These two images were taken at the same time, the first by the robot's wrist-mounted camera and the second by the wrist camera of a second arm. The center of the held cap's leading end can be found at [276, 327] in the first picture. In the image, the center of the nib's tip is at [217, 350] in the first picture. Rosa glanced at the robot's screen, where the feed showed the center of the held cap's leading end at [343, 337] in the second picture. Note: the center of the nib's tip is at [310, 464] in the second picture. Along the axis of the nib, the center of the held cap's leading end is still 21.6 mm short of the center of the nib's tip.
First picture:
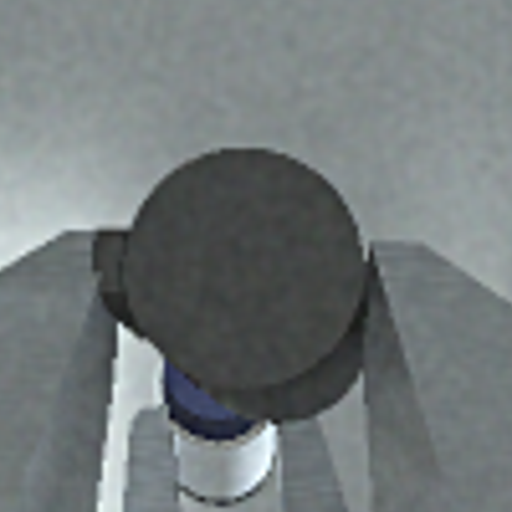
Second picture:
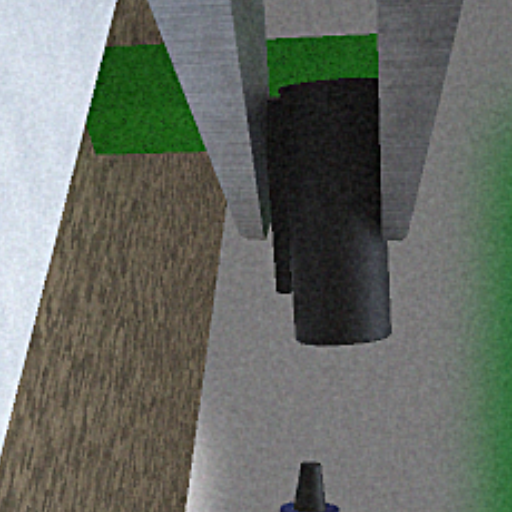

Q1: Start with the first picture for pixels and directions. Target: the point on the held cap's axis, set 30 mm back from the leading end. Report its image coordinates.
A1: [252, 283]
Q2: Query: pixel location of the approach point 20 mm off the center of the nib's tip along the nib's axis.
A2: [216, 308]
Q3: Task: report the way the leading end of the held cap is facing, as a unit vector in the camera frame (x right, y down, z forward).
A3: [0.11, 0.23, 0.97]
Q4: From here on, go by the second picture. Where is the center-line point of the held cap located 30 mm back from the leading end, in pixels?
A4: [332, 145]
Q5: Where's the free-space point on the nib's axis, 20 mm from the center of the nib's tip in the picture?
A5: [313, 345]
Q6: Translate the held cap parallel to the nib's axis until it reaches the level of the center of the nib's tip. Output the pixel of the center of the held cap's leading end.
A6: [339, 467]
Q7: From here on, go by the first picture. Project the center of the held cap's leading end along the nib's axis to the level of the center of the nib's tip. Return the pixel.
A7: [271, 372]
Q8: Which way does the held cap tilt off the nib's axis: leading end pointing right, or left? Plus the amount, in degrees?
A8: right, 5°
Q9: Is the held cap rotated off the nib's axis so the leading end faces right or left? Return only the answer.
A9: right
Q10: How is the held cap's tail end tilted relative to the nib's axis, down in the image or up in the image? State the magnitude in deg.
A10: down, 5°
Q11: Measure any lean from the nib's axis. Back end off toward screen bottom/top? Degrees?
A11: Toward screen bottom, 5°
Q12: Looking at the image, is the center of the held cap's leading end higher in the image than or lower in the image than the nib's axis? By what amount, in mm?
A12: lower, 2.0 mm
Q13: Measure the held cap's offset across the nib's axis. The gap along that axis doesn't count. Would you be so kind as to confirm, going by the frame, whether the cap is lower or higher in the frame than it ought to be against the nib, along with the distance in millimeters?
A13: Lower, 2.0 mm
